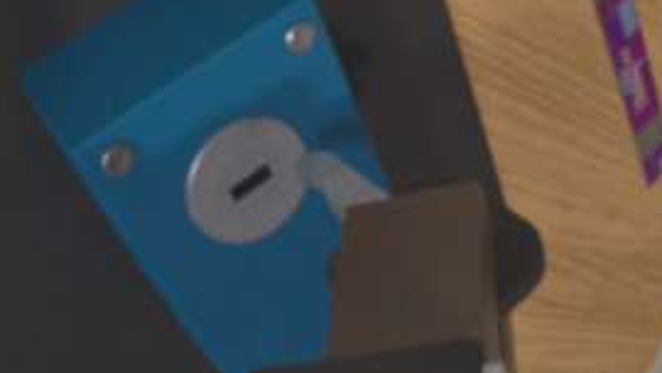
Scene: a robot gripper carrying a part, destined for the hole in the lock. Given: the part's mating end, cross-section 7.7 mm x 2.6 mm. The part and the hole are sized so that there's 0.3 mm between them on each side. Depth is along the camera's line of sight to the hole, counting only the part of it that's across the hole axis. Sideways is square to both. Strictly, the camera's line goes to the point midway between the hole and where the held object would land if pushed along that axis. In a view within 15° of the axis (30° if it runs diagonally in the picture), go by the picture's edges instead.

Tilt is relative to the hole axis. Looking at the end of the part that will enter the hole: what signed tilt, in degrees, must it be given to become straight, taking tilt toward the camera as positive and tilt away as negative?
-3°
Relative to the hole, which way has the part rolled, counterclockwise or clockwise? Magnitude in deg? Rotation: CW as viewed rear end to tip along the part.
0°
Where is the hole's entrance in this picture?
[251, 182]
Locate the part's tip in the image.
[303, 162]
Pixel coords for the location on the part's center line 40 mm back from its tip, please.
[459, 284]
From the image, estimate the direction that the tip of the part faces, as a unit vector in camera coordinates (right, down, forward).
[-0.62, -0.39, 0.68]
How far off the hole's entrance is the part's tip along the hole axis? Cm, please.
0.9 cm
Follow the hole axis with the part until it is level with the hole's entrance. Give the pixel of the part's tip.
[277, 143]
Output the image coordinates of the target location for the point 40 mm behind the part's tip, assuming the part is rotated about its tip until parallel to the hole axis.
[455, 276]
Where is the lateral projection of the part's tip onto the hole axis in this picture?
[275, 204]
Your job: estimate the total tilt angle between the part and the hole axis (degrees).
3°
